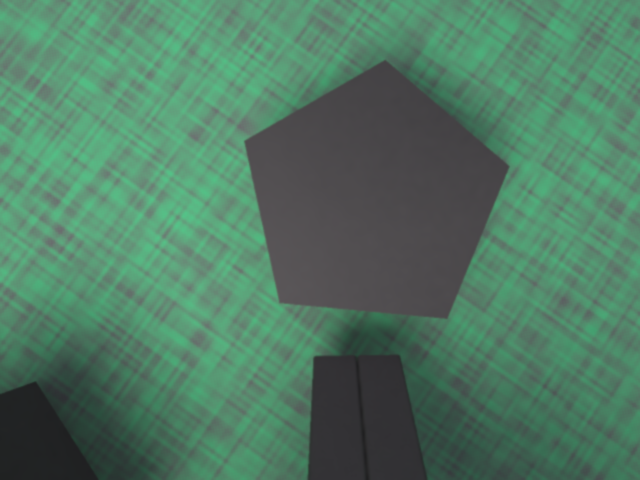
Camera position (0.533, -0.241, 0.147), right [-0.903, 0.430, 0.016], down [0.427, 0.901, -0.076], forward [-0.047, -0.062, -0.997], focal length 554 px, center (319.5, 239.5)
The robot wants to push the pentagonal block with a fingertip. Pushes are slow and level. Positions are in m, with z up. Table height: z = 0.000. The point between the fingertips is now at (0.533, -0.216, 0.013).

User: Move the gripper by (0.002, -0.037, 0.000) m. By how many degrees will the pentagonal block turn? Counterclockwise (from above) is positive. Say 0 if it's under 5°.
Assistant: -27

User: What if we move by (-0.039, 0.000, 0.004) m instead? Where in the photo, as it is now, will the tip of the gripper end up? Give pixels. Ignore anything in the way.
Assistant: (505, 307)

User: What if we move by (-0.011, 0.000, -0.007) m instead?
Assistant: (392, 353)

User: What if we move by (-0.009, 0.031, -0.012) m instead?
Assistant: (437, 466)

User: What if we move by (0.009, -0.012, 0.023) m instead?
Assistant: (297, 361)

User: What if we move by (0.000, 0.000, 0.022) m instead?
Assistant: (364, 396)
